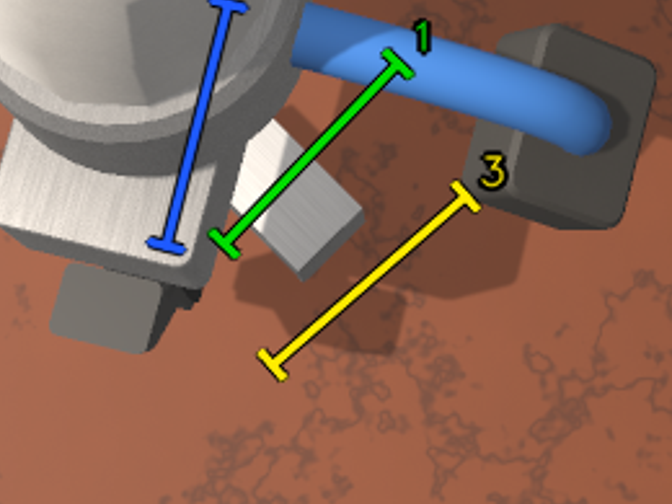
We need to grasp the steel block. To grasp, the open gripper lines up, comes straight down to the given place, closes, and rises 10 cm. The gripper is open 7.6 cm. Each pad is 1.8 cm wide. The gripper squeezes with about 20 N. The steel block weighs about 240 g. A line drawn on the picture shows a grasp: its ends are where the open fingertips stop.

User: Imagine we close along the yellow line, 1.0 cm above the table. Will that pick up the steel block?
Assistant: No
